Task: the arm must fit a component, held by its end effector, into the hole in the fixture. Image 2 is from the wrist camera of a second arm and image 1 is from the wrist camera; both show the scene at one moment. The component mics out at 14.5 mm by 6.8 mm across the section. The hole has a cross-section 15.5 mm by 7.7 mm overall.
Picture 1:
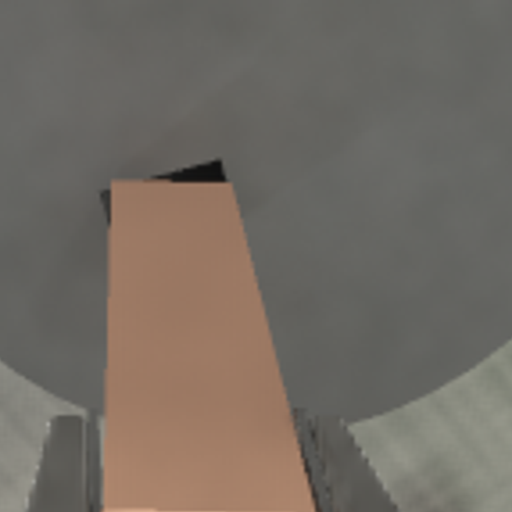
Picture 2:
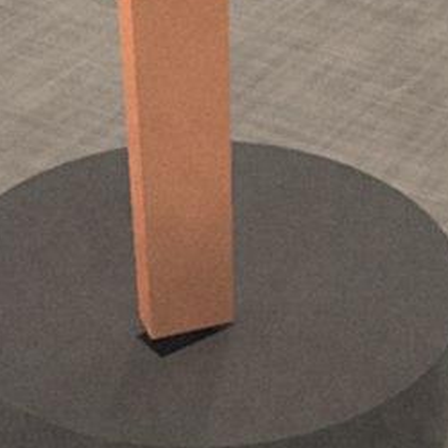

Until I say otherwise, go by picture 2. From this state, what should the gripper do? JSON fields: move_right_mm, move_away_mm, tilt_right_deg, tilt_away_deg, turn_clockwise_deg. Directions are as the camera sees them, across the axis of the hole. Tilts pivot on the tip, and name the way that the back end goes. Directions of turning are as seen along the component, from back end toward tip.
{"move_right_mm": -0.2, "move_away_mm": -0.3, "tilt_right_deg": 0, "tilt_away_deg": 0, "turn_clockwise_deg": -17}
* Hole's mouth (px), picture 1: [167, 204]
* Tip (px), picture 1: [170, 208]
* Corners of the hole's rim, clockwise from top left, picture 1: [99, 192], [220, 158], [236, 216], [116, 248]
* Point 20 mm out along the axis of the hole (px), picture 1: [173, 260]
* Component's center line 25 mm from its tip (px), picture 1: [178, 282]
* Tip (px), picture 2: [186, 318]
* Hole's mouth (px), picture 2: [186, 330]
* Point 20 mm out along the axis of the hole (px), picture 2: [182, 234]
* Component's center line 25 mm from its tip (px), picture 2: [181, 194]
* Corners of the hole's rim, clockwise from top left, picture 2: [135, 336], [209, 303], [235, 324], [161, 358]
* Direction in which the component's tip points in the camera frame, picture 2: [-0.07, 0.77, 0.63]
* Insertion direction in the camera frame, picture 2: [-0.07, 0.77, 0.63]
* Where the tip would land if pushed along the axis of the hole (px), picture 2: [186, 329]
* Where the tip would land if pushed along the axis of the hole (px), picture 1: [169, 202]
